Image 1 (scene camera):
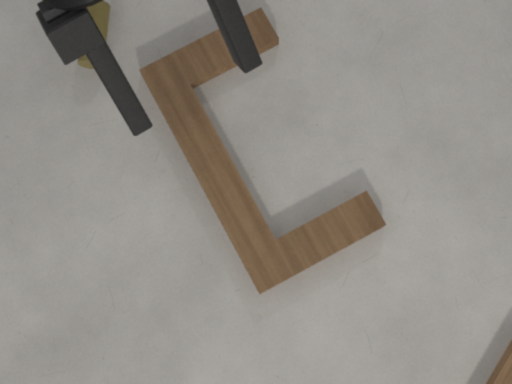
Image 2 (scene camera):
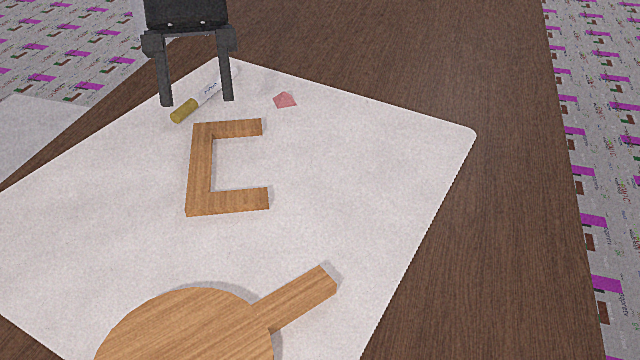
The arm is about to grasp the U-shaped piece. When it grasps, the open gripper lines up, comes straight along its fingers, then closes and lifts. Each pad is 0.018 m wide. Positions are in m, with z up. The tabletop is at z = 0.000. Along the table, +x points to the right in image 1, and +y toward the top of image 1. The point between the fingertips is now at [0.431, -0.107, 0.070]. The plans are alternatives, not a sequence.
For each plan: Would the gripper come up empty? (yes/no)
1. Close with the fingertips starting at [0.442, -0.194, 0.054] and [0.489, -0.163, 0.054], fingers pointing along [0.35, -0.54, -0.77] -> yes
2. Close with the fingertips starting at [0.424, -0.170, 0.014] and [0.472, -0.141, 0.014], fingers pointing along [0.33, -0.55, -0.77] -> no
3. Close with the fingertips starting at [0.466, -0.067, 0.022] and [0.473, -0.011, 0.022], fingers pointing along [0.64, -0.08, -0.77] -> yes
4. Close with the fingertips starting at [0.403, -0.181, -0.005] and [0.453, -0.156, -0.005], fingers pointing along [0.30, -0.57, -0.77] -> yes
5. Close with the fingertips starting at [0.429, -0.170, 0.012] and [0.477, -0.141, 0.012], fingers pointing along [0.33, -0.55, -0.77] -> no
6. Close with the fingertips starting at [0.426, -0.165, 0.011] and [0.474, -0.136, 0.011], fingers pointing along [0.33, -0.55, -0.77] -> no
